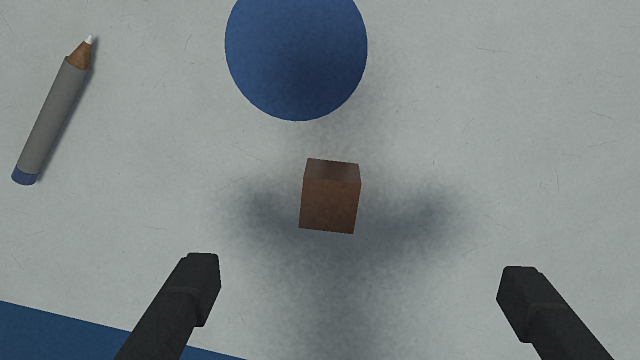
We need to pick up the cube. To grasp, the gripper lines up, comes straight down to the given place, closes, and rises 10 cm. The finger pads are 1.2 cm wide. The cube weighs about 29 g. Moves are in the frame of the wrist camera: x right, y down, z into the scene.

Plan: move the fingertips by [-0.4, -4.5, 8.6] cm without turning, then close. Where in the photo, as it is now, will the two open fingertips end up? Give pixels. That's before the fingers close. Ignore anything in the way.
[253, 155] and [418, 160]

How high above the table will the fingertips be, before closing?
1.9 cm

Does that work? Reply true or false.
false

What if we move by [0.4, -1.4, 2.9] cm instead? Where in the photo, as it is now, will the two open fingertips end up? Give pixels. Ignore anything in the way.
[247, 221] and [473, 230]

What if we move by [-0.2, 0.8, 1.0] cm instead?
[221, 285] and [479, 297]

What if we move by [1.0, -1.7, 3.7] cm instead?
[266, 211] and [481, 219]

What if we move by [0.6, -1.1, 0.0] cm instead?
[238, 238] and [517, 249]
